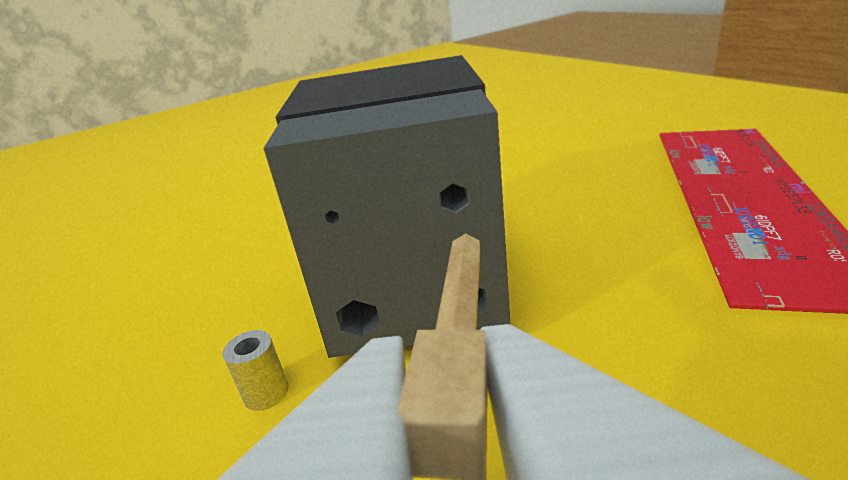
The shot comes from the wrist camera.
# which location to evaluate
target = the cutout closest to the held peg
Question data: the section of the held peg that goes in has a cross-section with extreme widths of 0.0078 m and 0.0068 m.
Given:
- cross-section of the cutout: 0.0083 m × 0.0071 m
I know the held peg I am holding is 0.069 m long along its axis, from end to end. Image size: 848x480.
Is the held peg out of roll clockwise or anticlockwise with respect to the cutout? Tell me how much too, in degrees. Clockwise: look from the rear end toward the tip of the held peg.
Clockwise, 3.1°

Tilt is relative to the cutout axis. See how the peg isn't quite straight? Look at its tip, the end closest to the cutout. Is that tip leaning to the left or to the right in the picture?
Right

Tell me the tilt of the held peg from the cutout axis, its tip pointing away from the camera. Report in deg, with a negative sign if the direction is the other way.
+11.1

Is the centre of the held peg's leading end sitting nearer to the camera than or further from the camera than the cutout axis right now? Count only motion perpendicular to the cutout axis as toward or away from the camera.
Further

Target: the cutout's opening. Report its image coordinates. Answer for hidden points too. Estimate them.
(454, 198)

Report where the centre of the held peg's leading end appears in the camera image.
(466, 247)

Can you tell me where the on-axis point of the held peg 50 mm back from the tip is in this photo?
(452, 363)

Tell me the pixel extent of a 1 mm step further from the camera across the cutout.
3.4

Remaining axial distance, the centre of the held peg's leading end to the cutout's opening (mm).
11 mm

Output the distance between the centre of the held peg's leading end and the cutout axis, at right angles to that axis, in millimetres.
9 mm
